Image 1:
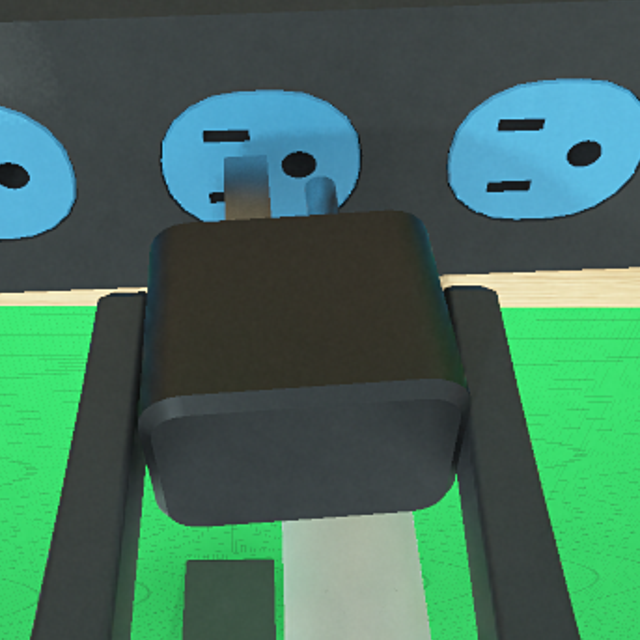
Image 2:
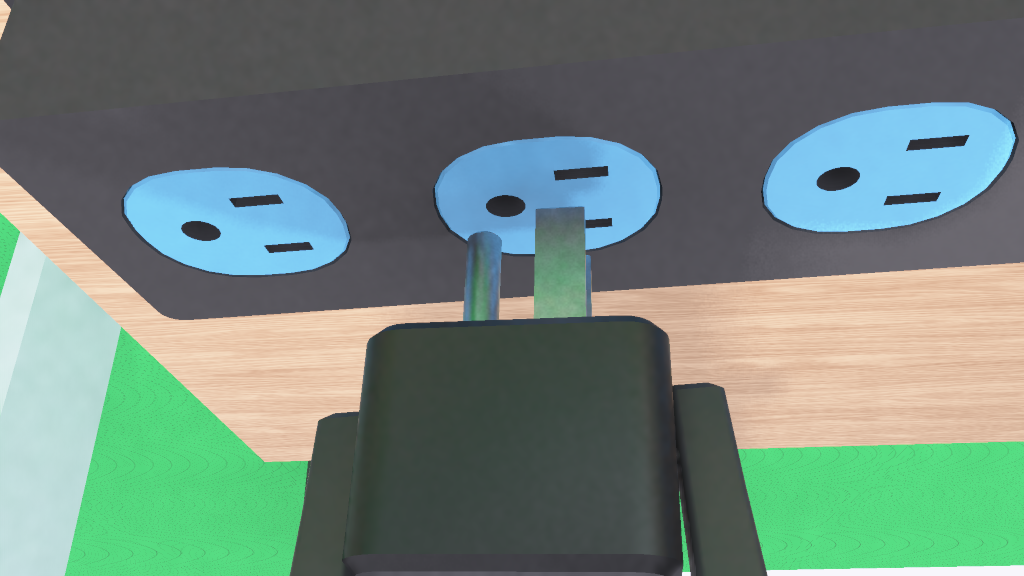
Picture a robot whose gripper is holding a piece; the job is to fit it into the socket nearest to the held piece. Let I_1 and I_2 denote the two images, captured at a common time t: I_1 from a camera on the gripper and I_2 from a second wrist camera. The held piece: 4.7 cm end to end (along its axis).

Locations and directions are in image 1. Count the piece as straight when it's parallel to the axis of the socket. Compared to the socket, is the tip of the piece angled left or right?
Left.
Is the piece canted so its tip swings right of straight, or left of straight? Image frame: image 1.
Left
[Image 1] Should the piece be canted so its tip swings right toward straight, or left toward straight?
Right
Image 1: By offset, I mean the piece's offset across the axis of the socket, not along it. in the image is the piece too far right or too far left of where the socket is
too far right
